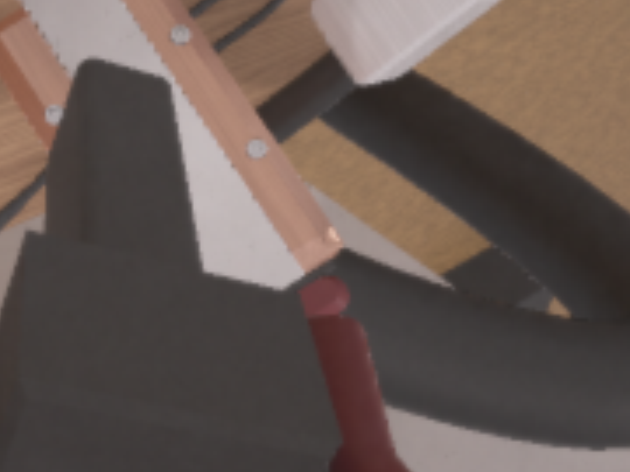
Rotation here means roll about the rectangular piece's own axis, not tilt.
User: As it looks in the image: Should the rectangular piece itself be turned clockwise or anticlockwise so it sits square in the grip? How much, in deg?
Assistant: Anticlockwise, 17 degrees
